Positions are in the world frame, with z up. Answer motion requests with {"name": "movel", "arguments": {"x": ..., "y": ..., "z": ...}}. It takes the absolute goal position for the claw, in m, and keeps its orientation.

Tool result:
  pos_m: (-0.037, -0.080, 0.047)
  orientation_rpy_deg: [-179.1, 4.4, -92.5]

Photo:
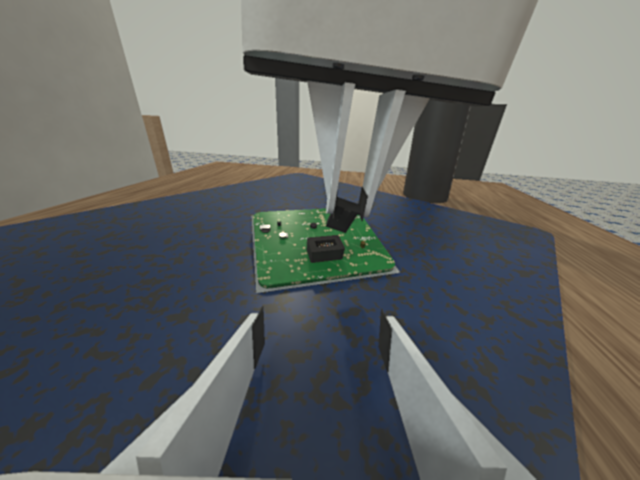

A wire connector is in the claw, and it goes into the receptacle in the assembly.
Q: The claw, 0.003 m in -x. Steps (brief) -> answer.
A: Now at (-0.037, -0.080, 0.047)
Move by (-0.003, 0.000, 0.000)
x: -0.037 - 0.003 = -0.040
y: -0.080 + 0.000 = -0.080
z: 0.047 + 0.000 = 0.047
So: {"name": "movel", "arguments": {"x": -0.040, "y": -0.080, "z": 0.047}}
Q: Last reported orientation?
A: [-179.1, 4.4, -92.5]
